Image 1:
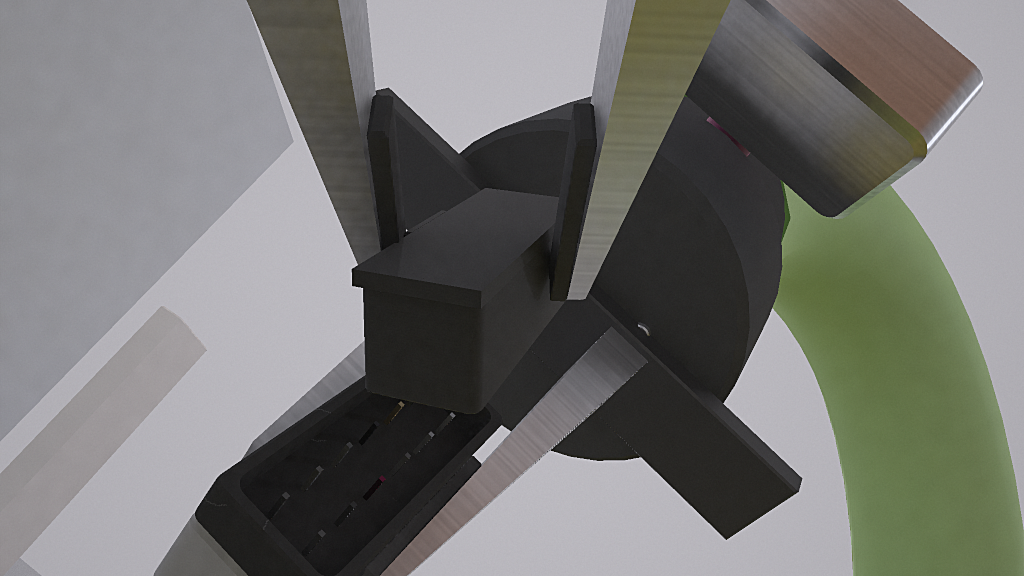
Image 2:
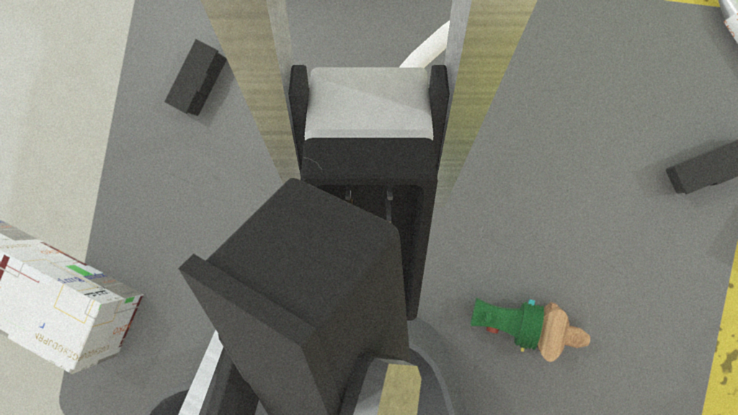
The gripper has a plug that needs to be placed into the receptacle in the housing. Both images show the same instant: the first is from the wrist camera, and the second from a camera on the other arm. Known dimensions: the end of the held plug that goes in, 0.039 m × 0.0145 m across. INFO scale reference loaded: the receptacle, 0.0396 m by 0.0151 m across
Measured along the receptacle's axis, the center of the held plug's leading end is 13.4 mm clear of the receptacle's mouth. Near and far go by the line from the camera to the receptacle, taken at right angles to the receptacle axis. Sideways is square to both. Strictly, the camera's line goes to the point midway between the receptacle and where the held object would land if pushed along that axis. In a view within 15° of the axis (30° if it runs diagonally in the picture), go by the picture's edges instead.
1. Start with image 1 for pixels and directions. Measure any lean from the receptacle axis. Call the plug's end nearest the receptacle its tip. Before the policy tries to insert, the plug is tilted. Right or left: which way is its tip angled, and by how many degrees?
Right, 34 degrees

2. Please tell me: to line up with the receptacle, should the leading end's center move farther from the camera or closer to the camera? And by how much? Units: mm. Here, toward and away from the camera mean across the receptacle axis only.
13.1 mm closer

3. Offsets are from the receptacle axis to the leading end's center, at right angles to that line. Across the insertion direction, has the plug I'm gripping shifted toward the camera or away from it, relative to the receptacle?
It has shifted away from the camera.

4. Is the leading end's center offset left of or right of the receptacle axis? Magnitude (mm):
0.6 mm right

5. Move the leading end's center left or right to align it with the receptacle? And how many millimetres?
0.6 mm left

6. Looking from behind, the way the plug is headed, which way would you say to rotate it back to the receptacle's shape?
Clockwise.

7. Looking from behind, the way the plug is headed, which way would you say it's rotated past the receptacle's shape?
Counterclockwise.

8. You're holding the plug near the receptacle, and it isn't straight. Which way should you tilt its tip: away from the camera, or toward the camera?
away

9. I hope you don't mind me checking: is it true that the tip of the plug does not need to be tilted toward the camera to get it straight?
Yes

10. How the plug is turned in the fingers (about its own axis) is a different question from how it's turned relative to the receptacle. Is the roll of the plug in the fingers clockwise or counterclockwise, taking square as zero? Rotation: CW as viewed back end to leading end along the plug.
clockwise
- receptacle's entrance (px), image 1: (384, 444)
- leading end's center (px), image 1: (480, 337)
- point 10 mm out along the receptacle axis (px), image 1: (422, 399)
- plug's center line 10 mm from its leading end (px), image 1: (482, 268)
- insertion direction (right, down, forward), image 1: [-0.55, 0.65, 0.52]
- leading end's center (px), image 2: (361, 298)
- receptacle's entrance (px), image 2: (368, 262)
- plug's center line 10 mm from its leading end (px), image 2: (312, 360)
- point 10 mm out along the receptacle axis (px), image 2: (368, 319)
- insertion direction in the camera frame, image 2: [0.00, -0.80, 0.61]
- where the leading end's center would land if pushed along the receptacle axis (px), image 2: (361, 214)
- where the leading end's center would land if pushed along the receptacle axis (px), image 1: (431, 395)
